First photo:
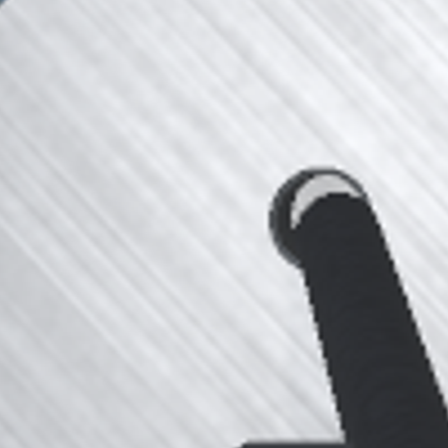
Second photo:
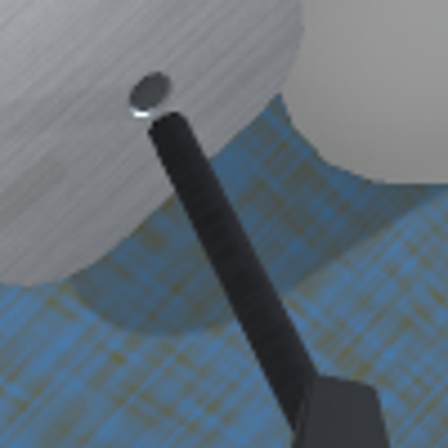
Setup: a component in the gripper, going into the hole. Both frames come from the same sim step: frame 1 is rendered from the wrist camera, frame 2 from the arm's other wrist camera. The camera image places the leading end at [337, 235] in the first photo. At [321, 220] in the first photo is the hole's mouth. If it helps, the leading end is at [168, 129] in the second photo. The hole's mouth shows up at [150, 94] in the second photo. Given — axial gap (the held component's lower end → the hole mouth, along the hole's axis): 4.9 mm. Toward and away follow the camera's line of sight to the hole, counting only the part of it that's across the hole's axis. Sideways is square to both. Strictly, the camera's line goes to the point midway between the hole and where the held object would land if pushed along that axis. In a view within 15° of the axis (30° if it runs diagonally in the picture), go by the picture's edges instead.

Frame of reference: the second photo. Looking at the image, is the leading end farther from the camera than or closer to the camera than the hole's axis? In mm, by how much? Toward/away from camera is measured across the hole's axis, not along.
Farther, 0.2 mm
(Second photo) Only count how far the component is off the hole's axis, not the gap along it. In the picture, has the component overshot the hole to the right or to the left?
It has overshot to the left.
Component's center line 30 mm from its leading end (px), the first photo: [392, 411]
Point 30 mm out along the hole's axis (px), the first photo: [303, 231]
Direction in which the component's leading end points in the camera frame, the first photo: [-0.09, 0.01, 1.00]
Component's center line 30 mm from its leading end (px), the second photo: [281, 355]
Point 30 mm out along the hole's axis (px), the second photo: [326, 275]
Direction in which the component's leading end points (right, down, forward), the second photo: [-0.38, -0.53, 0.76]
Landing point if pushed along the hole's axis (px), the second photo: [143, 103]
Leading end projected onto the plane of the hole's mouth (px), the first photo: [339, 233]
